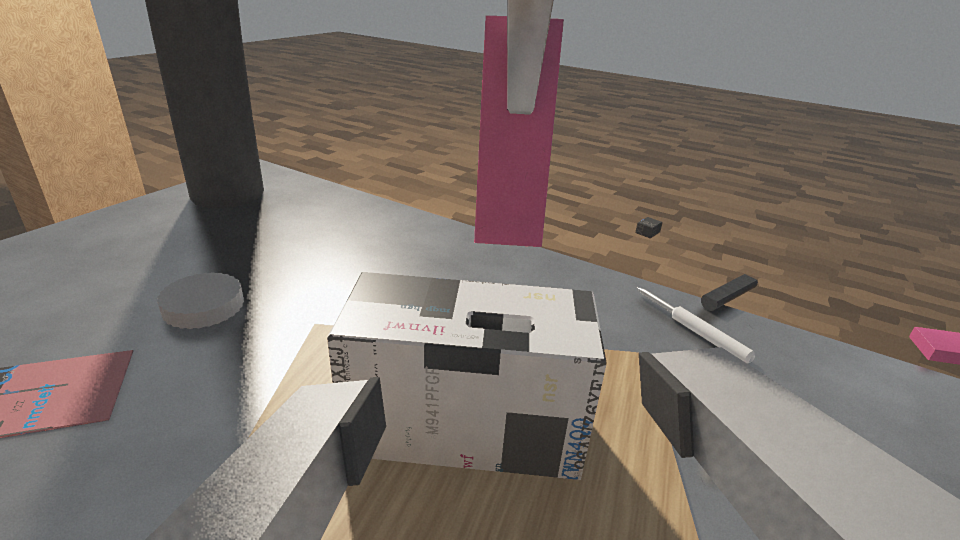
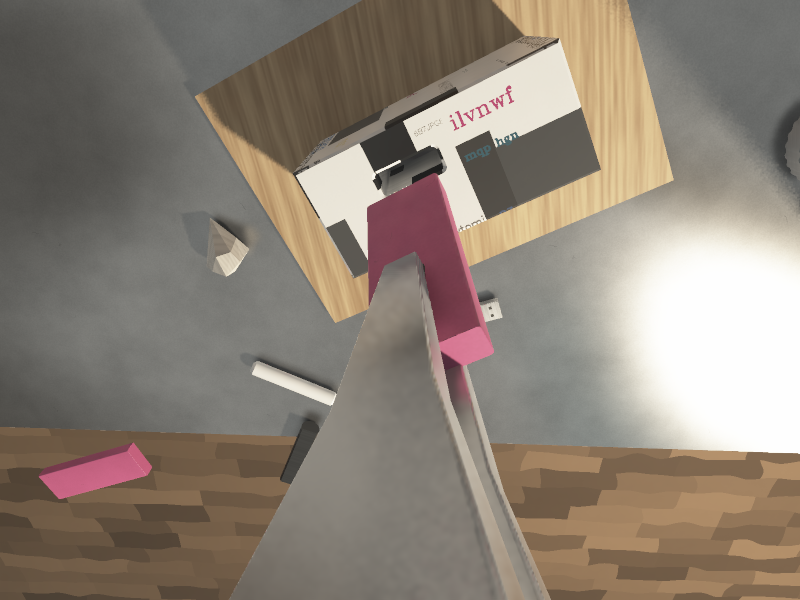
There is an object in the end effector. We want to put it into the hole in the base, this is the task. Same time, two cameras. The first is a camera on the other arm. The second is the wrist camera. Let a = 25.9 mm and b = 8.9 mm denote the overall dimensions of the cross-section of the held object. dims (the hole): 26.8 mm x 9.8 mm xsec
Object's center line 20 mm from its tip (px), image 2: [410, 229]
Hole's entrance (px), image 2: [409, 172]
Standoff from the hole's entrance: 38 mm
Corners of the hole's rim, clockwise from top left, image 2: [373, 176], [434, 146], [445, 169], [384, 197]
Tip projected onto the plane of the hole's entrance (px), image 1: [500, 321]
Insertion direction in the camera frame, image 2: [0.03, -0.46, 0.89]

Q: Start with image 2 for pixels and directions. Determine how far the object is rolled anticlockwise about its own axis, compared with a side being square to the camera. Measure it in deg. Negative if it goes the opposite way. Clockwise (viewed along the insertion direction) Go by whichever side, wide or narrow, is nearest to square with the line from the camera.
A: 19
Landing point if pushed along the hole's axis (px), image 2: [408, 172]
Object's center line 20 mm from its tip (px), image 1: [511, 190]
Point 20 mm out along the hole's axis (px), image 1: [503, 281]

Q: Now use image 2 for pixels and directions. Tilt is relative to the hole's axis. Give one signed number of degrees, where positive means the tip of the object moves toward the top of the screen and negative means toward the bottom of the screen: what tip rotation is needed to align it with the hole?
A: -9

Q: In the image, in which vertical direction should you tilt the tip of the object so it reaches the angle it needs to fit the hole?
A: Down
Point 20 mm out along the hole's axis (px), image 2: [408, 186]
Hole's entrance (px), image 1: [500, 321]
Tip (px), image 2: [406, 200]
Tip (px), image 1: [507, 241]
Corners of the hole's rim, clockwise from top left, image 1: [469, 312], [531, 317], [532, 331], [467, 325]
